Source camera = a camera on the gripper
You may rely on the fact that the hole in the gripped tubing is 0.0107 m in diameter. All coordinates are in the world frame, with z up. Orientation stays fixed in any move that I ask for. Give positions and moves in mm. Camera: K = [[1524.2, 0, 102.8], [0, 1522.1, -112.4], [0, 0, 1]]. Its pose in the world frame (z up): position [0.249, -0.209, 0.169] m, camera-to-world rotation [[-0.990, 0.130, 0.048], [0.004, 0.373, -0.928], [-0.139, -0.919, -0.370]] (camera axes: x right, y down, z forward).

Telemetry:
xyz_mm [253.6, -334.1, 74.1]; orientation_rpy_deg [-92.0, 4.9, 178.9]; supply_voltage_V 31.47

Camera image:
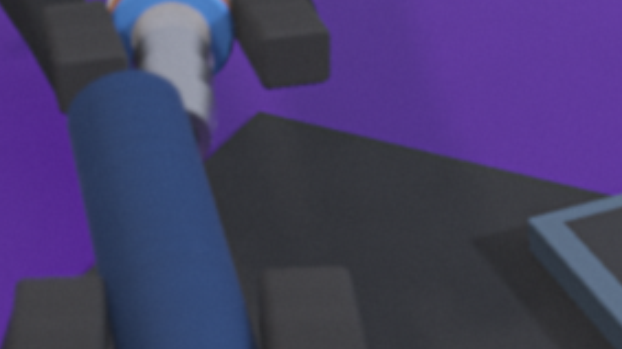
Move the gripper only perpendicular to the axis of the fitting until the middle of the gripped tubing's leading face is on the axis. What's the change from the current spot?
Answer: [-5.3, 0.3, -5.3]

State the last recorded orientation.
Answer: [-92.0, 4.9, 178.9]
